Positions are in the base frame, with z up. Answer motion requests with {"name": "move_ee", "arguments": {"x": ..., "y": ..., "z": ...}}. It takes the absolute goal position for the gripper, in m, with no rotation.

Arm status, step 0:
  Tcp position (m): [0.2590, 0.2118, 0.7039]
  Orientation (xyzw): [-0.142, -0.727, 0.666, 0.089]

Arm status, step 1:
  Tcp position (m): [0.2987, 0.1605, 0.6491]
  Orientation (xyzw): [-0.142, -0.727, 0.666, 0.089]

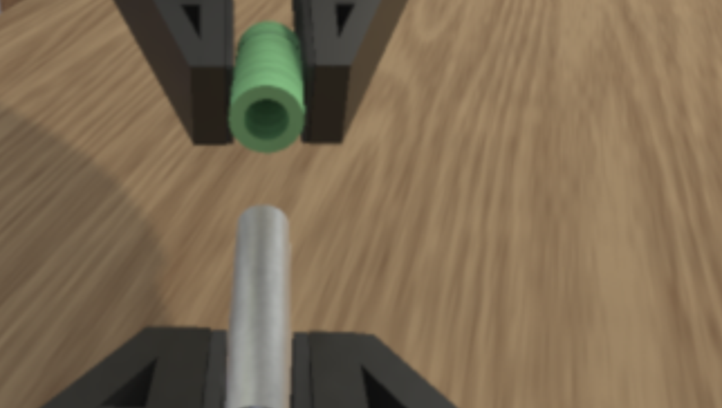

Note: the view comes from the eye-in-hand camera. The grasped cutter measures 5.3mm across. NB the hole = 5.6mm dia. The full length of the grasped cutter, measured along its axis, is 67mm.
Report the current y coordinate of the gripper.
0.1605

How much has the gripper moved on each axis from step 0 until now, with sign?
[0.0397, -0.0513, -0.0548]
